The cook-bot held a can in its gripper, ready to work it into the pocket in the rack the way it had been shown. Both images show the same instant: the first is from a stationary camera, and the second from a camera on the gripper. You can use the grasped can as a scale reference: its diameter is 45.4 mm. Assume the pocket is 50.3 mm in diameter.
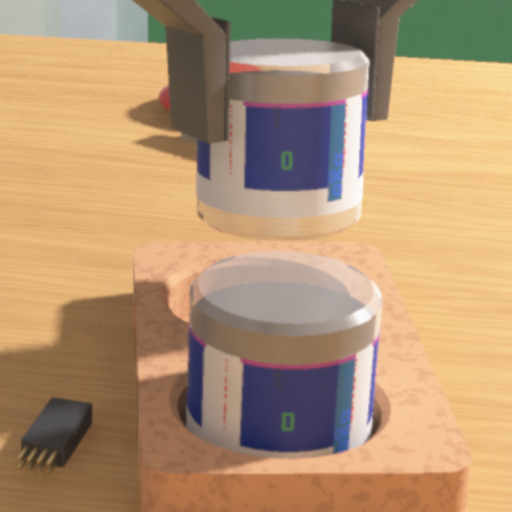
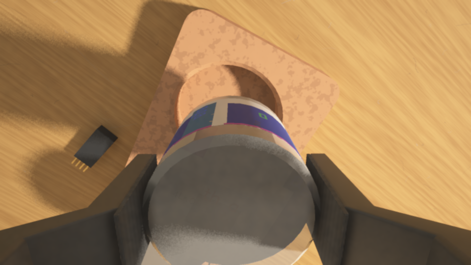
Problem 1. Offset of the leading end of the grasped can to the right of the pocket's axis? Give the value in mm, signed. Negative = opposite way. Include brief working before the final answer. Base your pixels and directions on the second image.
Leading end at [231, 149], pocket at [225, 118]
Gap along the axis ≈ 24.1 mm
Pushed straight in, it lands at [233, 126]
Its miss has a component of 8.2 px right
Scale that way ≈ 2.09 px/mm
Offset = 8.2 / 2.09 = 3.9 mm
Answer: 3.9

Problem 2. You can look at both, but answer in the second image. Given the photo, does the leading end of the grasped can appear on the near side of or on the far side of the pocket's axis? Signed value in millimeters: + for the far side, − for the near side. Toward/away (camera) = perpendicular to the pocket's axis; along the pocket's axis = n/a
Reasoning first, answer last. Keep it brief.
The second image: leading end at [231, 149], pocket at [225, 118]
The first image: leading end at [277, 218], pocket at [255, 294]
Let g be the gap along the axis, d the offset away from the second image's camera, and s the offset to the right in the second image
s ≈ 3.9 mm
In the second image it looks 12.1 mm out along the axis: 0.37 g + 0.93 d - 0.04 s = 12.1
In the first image it looks 21.3 mm out along the axis: 0.91 g - 0.37 d + 0.19 s = 21.3
Solving: g = 24.1 mm, d = 3.6 mm
Answer: 3.6

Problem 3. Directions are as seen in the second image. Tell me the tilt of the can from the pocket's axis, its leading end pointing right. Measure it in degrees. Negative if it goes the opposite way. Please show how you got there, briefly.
Leading end at [231, 149]
30 mm back along its center line: [231, 188]
If it were straight, that would be at [228, 195]
The difference has a component of 2.4 px right
At about 3.28 px/mm, that's 2.4 / 3.28 = 0.7 mm
Its tail end leans asin(0.7 / 30) = 1° that way, so its leading end points left
Answer: -1

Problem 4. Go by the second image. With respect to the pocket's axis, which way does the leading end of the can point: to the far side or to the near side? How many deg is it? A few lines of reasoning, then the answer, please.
Leading end at [231, 149]
30 mm back along its center line: [231, 188]
If it were straight, that would be at [228, 195]
The difference has a component of 7.1 px to the near side
At about 2.7 px/mm, that's 7.1 / 2.7 = 2.6 mm
Its tail end leans asin(2.6 / 30) = 5° that way, so its leading end points to the far side
Answer: far side, 5°
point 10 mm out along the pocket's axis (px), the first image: [257, 262]
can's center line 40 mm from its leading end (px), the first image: [282, 75]
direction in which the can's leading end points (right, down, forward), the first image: [0.01, 0.94, 0.34]
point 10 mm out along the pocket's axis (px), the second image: [224, 126]
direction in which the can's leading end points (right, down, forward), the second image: [-0.01, -0.33, 0.94]
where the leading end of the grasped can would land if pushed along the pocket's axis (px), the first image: [273, 297]

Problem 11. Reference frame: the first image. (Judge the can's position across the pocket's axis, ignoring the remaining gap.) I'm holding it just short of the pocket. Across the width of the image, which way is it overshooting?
To the right.

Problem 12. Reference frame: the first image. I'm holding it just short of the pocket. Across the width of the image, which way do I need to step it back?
To the left.
